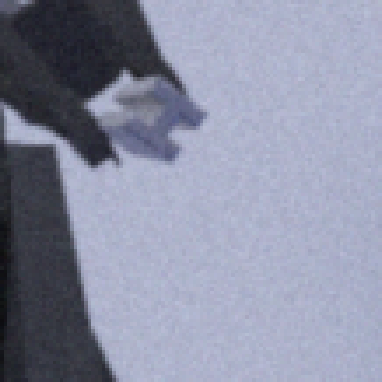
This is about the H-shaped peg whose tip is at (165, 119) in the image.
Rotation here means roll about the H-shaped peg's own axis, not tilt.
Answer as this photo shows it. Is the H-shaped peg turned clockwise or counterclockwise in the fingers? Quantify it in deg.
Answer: 19° counterclockwise

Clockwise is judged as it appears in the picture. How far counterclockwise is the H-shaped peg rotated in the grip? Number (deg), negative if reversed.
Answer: +19

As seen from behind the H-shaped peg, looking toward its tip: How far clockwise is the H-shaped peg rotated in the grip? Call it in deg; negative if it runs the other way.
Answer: +19
